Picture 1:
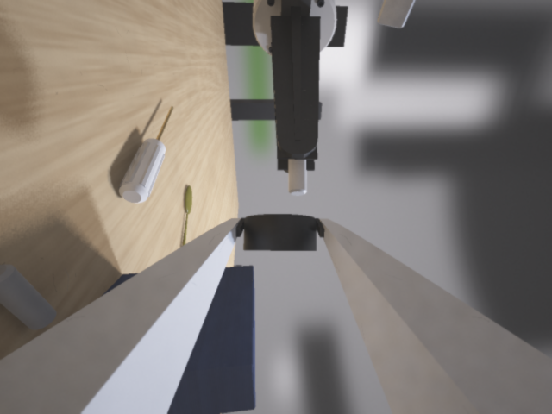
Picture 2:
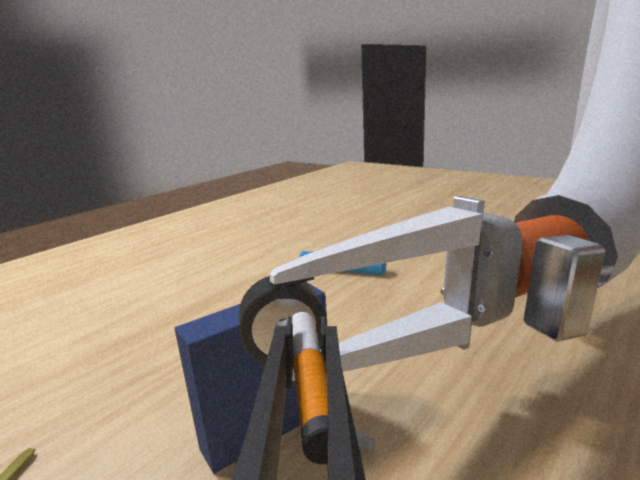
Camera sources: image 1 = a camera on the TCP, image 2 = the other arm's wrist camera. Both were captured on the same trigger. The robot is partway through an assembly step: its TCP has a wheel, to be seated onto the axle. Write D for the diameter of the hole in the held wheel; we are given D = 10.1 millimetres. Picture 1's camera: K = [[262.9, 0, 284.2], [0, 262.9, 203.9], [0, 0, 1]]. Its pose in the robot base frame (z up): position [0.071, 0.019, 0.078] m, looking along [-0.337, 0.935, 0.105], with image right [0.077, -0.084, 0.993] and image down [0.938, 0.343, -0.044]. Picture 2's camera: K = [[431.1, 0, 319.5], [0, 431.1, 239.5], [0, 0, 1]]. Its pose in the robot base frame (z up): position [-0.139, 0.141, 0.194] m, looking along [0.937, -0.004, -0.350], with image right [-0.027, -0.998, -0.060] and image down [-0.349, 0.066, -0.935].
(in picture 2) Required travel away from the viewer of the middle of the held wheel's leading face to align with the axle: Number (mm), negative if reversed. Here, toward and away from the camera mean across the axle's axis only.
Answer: -8.5
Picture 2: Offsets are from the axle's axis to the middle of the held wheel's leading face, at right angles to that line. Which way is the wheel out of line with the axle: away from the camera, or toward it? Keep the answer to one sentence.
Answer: It is out of line away from the camera.
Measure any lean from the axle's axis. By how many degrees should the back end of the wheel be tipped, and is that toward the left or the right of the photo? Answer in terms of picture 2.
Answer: 4.7°, toward the right.
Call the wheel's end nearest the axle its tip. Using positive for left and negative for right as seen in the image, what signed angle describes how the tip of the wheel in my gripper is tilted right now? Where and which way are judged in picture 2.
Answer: -4.7°
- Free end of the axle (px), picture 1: (297, 193)
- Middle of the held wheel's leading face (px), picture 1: (280, 218)
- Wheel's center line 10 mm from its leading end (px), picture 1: (280, 236)
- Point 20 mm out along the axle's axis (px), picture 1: (298, 230)
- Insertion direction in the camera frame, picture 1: [0.00, -0.97, 0.25]
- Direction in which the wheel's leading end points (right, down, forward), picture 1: [0.01, -0.99, 0.16]
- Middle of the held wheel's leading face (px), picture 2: (284, 328)
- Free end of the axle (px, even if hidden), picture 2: (301, 321)
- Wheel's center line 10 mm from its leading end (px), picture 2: (281, 319)
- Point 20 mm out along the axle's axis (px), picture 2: (297, 302)
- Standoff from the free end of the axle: 12.3 mm
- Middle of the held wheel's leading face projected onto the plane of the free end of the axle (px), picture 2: (285, 342)
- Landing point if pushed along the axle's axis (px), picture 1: (280, 196)
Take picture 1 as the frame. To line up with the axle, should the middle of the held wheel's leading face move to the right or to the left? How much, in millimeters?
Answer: 9.5 mm right
